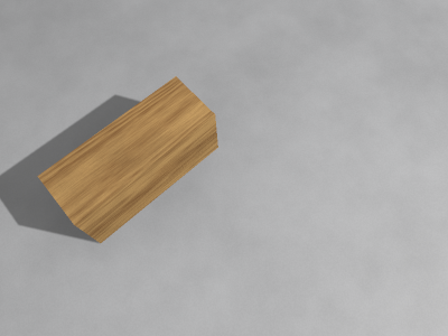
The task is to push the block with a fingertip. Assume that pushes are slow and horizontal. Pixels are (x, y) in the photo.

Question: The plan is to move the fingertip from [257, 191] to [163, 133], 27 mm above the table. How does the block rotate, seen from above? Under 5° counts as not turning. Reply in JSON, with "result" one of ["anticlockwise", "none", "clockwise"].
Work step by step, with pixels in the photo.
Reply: In the photo, it goes mostly left.
The center of mass is at [138, 160]. Projected to the push's height, it's at [135, 155].
The push's line passes above the center of mass.
Pushing left, above the center of mass, turns it counterclockwise.
Answer: {"result": "anticlockwise"}
